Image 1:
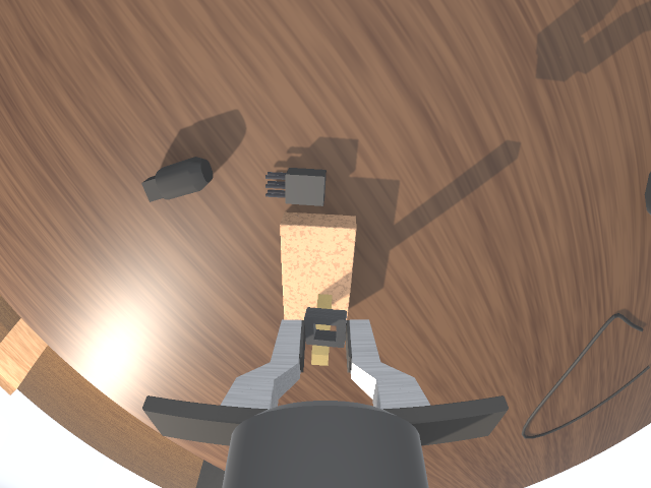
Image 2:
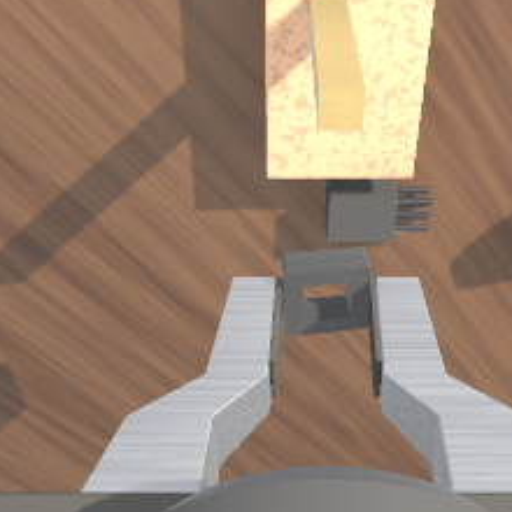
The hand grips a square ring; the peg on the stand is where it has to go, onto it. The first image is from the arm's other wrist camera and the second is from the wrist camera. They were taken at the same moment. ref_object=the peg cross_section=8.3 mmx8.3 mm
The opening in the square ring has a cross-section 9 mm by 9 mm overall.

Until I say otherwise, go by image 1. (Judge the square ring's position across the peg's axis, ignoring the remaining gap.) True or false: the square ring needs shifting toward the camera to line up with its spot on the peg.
False
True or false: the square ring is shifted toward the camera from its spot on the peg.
True
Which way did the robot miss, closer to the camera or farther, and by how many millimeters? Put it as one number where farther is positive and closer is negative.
-34.0 mm
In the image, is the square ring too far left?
No
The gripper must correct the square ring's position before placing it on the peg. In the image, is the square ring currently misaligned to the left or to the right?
To the right
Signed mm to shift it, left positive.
1.7 mm
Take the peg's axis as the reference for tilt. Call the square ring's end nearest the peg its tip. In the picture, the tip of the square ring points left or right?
right
